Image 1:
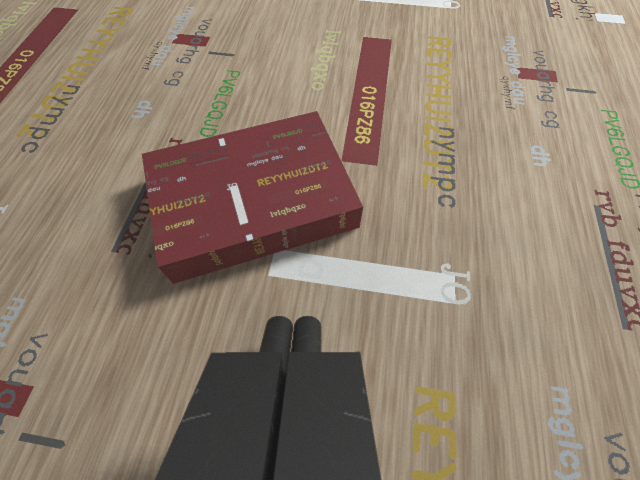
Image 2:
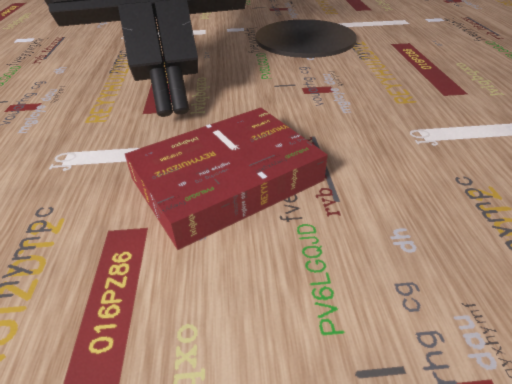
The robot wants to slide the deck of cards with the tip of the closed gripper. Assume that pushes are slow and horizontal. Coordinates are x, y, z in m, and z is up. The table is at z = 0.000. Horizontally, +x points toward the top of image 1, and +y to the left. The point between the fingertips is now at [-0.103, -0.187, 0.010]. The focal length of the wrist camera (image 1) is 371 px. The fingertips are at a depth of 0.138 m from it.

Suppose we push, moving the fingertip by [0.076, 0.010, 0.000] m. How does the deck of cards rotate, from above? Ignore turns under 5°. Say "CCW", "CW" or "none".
CCW

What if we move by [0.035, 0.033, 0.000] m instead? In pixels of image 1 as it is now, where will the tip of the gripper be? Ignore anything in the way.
[217, 243]
